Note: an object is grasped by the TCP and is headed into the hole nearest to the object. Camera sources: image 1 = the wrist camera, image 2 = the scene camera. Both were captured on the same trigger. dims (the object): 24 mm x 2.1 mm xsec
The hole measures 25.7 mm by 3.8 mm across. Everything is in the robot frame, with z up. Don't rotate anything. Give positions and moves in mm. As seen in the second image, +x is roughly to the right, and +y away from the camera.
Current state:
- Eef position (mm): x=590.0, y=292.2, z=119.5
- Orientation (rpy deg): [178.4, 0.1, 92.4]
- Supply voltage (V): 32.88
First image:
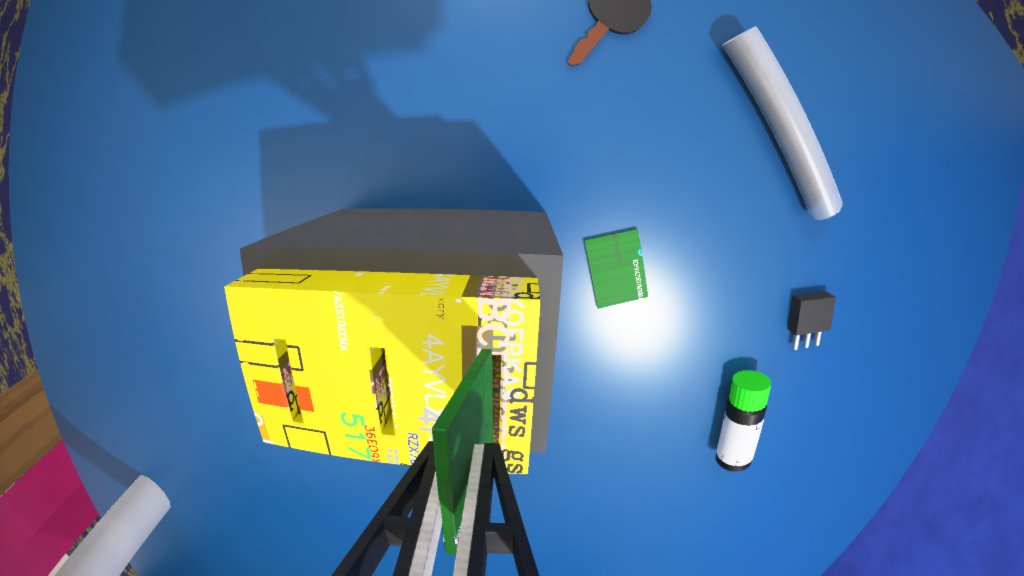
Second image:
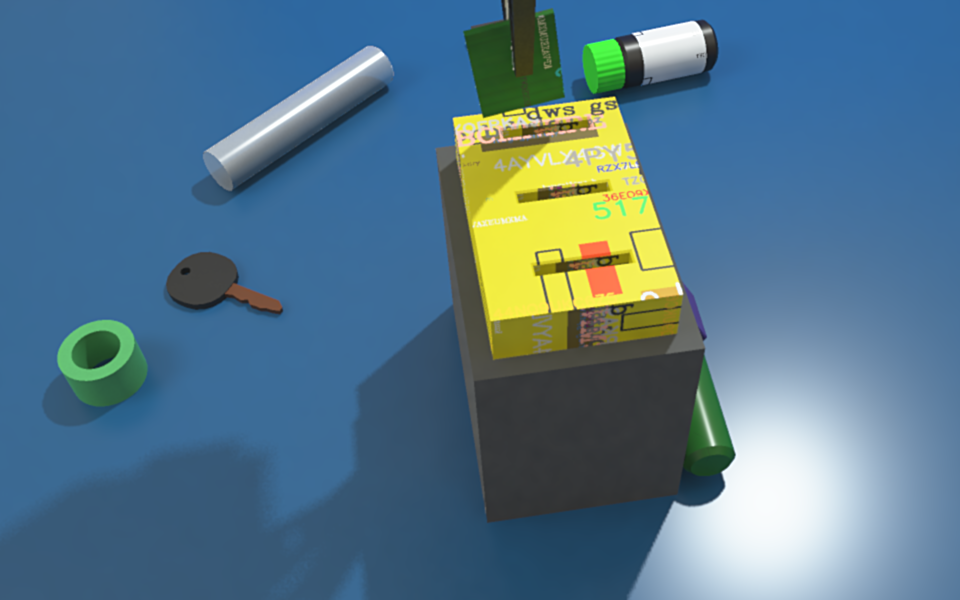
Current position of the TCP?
x=590.0, y=292.2, z=119.5
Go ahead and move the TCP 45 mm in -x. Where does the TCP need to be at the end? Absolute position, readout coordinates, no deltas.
x=545.0, y=292.2, z=119.5
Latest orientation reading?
[178.4, 0.1, 92.4]
